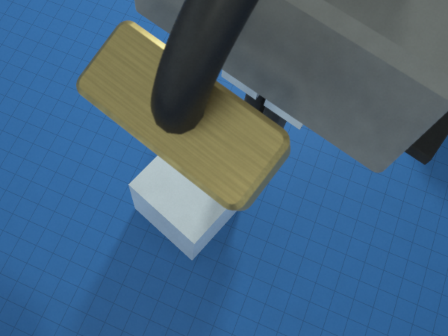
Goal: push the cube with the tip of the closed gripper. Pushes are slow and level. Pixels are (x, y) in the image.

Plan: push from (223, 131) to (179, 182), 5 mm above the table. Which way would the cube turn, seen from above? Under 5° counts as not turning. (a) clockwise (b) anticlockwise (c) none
b
